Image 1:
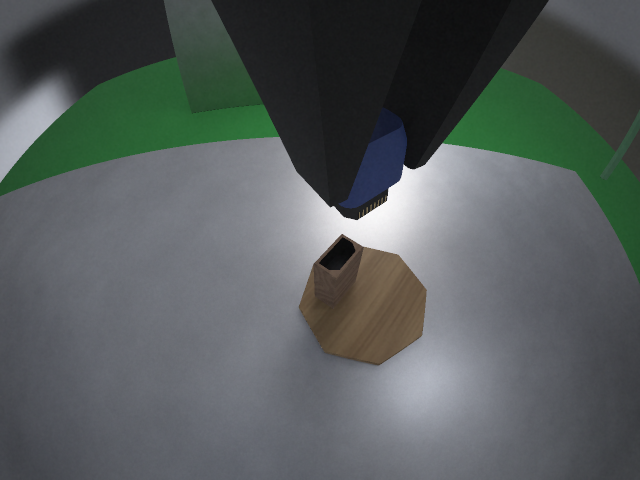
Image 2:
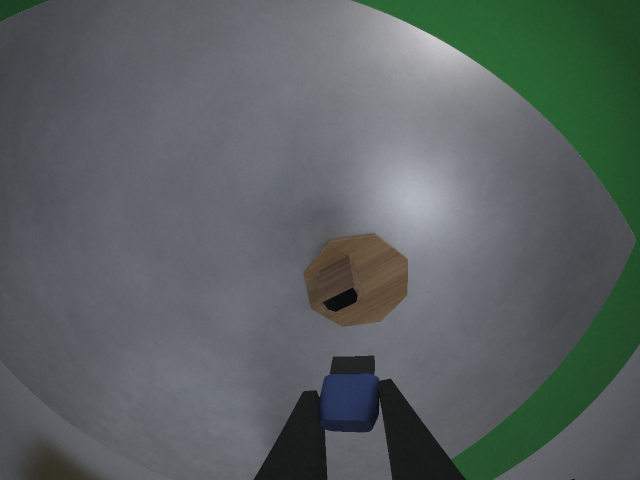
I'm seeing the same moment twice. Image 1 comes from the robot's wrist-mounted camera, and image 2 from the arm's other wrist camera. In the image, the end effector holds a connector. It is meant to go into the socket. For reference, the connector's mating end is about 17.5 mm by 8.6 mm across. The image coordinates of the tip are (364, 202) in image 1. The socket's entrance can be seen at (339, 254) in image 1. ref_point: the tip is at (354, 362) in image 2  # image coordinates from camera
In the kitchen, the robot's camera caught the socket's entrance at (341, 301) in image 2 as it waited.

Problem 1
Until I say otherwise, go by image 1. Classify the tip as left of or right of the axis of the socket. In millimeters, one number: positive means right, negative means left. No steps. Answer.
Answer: 6.3
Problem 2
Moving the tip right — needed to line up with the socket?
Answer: no
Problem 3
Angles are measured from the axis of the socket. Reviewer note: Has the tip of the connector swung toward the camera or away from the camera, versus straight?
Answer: The tip has swung 9° away from the camera.
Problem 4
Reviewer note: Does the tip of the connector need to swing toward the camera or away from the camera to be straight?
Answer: The tip needs to swing 9° toward the camera.
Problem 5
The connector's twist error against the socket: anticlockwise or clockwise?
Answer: The twist error is clockwise.
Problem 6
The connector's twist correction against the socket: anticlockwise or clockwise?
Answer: The twist correction is anticlockwise.
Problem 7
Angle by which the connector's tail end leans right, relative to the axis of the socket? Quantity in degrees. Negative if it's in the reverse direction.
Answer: -6
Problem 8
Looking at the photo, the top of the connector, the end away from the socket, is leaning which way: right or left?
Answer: left
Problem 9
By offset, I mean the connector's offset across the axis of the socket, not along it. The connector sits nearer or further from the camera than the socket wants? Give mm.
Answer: Nearer, 3.3 mm.
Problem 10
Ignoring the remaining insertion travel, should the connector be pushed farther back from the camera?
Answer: Yes.
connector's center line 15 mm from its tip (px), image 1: (364, 170)
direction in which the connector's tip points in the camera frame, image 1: [0.13, 0.44, 0.89]
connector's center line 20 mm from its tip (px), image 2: (349, 401)
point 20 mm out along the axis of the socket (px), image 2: (344, 325)
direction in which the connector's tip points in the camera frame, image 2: [0.18, -0.47, 0.87]
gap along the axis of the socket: 37.8 mm
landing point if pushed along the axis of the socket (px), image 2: (348, 310)
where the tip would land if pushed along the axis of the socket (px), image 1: (352, 263)
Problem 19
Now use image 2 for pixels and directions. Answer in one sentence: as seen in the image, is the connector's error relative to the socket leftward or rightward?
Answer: Its error is rightward.
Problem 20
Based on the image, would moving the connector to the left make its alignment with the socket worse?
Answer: No
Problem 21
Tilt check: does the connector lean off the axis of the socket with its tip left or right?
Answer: right
